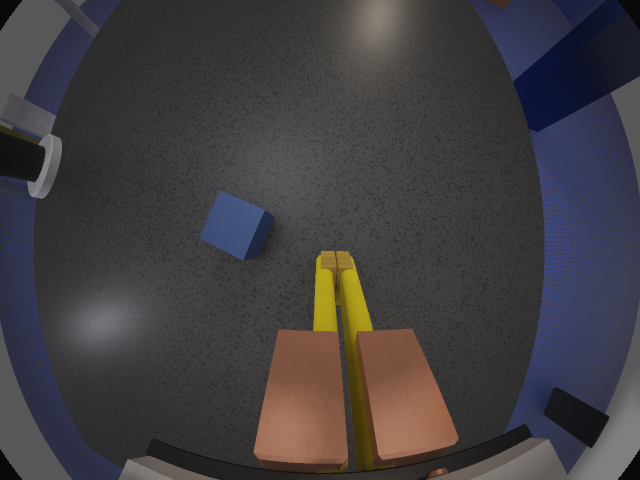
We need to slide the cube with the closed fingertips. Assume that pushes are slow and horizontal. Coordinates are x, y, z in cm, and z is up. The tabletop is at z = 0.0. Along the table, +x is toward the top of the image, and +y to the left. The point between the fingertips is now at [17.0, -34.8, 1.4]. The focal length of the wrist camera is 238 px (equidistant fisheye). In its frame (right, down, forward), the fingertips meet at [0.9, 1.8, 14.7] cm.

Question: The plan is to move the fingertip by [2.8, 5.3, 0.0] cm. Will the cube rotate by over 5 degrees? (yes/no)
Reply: yes

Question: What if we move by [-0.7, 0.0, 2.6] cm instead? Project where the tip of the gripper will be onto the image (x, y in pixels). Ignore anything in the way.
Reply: [337, 287]

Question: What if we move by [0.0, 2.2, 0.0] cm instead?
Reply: [298, 269]
